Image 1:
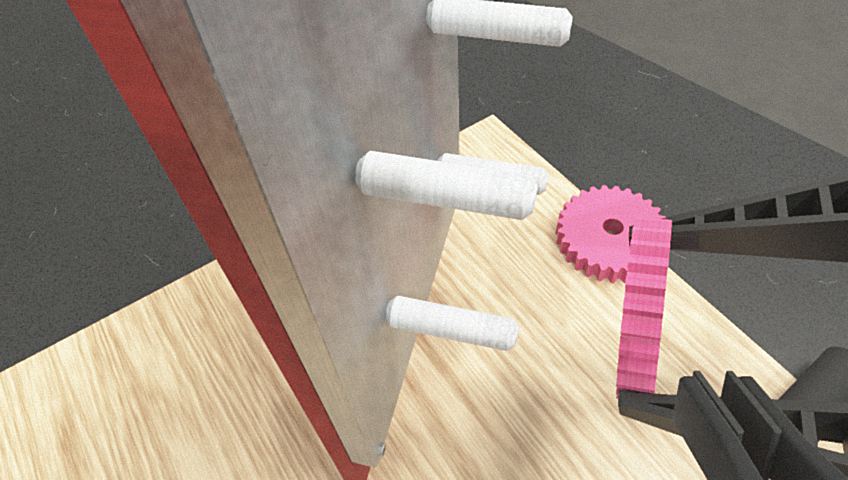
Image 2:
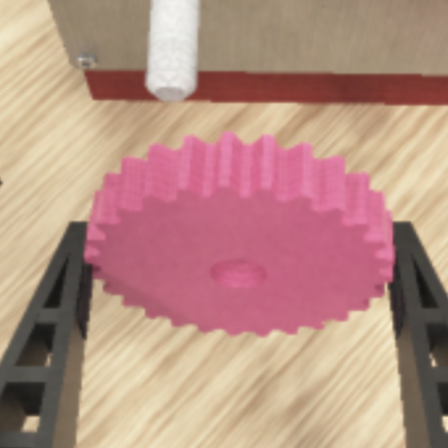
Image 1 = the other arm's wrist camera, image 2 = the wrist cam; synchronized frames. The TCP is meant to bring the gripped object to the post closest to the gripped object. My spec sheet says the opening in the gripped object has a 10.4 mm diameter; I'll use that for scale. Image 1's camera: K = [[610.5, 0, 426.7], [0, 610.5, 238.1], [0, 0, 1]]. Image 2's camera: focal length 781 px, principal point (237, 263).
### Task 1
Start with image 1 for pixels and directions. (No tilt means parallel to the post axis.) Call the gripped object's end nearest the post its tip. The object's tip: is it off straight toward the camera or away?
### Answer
Away, by 9.7°.
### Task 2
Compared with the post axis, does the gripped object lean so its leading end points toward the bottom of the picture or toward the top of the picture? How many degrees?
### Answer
3.0° down
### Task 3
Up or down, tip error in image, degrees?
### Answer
Down 3.0°
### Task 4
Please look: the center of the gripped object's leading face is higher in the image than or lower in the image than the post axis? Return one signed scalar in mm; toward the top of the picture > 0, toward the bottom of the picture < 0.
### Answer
15.0
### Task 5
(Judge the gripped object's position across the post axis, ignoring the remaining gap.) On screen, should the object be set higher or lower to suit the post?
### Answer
lower
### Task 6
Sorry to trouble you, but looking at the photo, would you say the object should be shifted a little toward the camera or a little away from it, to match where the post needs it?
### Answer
toward
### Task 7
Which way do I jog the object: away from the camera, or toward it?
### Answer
toward
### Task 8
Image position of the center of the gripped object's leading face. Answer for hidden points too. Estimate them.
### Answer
(626, 307)
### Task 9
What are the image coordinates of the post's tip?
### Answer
(516, 336)
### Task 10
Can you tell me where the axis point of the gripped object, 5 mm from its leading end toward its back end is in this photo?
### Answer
(644, 309)
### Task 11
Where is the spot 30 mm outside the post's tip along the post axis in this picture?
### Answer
(618, 357)
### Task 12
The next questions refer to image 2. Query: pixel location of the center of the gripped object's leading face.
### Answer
(241, 226)
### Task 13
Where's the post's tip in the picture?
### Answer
(170, 94)
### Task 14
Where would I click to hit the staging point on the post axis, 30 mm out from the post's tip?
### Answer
(163, 232)
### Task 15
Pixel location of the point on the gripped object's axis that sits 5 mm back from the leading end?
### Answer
(239, 249)
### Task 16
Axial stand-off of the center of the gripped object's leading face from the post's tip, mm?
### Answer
30.4 mm
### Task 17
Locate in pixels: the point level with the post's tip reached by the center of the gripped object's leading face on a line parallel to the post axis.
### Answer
(243, 82)
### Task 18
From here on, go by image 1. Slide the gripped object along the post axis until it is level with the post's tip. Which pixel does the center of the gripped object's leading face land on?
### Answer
(525, 288)
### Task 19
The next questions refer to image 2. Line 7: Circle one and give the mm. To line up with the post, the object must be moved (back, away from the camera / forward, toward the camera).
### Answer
Back, away from the camera, 5.4 mm
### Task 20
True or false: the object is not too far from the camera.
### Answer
True
